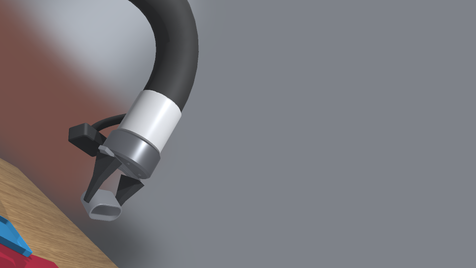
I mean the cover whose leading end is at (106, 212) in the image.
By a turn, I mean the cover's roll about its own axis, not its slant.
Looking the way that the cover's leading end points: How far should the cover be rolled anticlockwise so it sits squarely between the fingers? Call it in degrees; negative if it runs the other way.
24
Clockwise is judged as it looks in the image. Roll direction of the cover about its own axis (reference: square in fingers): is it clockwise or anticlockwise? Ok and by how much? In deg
anticlockwise, 24°
